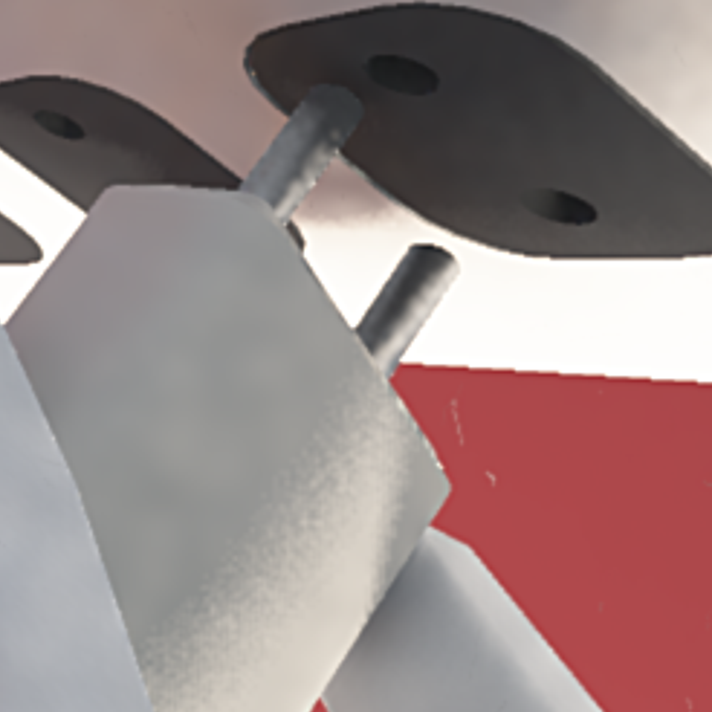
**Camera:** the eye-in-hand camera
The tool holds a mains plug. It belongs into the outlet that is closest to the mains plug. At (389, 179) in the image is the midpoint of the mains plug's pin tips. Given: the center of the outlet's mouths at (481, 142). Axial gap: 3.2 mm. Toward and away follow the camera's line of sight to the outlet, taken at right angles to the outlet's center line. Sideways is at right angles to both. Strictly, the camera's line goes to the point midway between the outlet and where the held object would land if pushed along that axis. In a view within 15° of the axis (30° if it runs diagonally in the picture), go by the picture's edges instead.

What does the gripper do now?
Tilt the mains plug's back end 8° right and 7° away from the camera, pivoting on its tip. Roll it 10° counterclockwise, as seen from its back end. Shift the mains plug 4.9 mm right and 4.9 mm toward the camera. Then slide it straight in.
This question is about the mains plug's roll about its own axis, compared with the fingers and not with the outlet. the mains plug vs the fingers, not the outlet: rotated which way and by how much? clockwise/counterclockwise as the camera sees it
clockwise, 10°
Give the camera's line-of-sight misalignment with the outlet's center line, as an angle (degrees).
62°
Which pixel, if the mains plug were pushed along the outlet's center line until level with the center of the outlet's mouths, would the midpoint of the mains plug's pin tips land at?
(404, 147)
